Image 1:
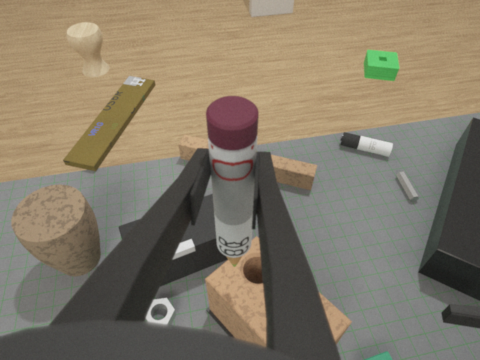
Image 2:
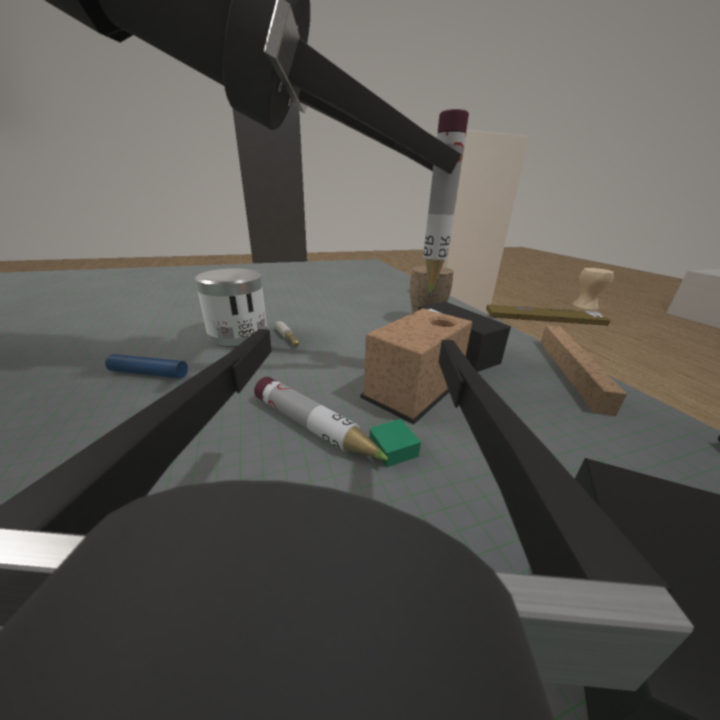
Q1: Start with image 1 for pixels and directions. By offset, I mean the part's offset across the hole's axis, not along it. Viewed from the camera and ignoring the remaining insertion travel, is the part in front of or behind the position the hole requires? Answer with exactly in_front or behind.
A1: in_front

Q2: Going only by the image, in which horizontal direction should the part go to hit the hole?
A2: Rightward
